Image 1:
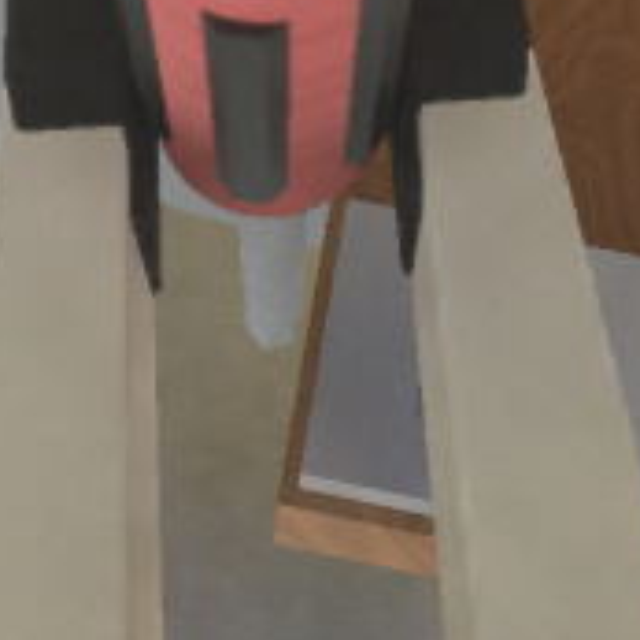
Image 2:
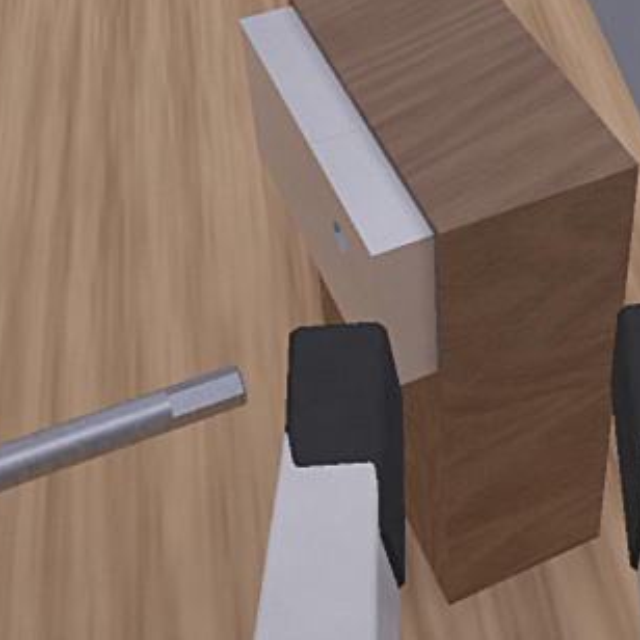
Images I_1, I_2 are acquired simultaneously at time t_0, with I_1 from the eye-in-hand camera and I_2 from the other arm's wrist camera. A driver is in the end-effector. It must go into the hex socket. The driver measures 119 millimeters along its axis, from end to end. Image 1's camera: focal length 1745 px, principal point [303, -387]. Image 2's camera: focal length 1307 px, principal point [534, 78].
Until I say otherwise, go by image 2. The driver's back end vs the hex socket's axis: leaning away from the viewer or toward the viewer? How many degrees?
2° toward
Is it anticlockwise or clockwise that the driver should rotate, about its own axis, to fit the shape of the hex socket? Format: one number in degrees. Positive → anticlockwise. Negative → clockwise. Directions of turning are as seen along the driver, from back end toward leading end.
+4
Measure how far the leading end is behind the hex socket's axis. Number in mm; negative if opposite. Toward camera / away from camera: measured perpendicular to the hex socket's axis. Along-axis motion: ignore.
-12.7
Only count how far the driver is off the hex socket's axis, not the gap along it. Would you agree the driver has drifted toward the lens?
Yes
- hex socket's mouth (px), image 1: [439, 406]
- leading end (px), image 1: [273, 323]
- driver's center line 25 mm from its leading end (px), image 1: [272, 268]
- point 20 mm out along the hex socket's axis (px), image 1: [455, 368]
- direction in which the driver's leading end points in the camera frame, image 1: [-0.01, 0.54, 0.84]
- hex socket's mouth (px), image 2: [339, 237]
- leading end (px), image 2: [241, 383]
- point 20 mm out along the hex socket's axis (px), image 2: [213, 280]
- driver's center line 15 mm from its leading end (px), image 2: [132, 421]
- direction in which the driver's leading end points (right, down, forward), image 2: [0.88, -0.25, 0.40]
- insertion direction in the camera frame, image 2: [0.89, -0.27, 0.37]
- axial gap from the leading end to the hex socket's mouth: 21.9 mm
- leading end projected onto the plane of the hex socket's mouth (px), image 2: [389, 329]
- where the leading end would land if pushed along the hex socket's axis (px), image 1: [272, 368]
